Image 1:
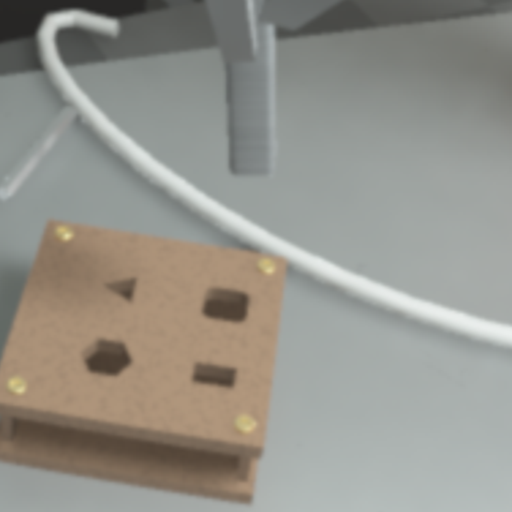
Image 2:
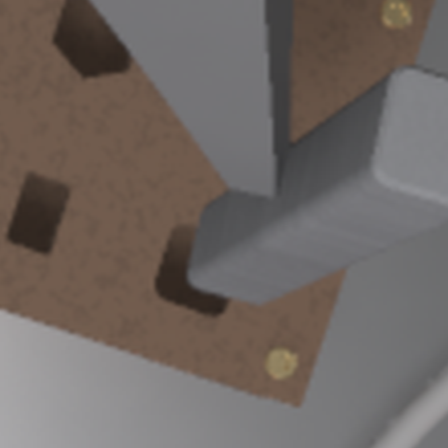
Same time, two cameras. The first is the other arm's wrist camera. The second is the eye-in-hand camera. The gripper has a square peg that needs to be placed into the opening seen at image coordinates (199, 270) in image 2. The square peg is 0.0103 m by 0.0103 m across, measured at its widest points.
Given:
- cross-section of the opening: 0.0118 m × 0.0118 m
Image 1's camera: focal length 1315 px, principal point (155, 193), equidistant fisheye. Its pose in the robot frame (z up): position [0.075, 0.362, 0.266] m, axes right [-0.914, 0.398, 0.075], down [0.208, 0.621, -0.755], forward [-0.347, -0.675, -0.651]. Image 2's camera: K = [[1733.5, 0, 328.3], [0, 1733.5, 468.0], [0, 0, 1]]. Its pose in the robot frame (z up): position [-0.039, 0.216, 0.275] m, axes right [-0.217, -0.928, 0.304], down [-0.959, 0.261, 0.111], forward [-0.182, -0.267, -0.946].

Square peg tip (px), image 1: (252, 162)
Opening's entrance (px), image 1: (225, 304)
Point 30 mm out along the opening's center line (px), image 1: (239, 218)
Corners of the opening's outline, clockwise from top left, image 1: (206, 285), (250, 292), (245, 324), (200, 317)
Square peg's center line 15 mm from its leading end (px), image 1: (251, 109)
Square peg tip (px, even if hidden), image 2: (235, 254)
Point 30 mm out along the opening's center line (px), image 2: (252, 271)
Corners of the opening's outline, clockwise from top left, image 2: (174, 219), (247, 246), (223, 321), (149, 295)
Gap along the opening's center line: 55.6 mm
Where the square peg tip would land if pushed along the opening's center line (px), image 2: (139, 256)
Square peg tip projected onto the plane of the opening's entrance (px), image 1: (225, 330)
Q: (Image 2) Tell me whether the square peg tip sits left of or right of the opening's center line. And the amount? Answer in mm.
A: 9.0 mm left
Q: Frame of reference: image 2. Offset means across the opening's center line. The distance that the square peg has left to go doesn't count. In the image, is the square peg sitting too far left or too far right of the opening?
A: Left
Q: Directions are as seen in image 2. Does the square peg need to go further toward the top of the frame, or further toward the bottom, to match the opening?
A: Further toward the bottom
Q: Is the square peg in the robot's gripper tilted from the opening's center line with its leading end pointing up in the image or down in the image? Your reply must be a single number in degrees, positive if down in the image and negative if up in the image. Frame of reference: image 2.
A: 8
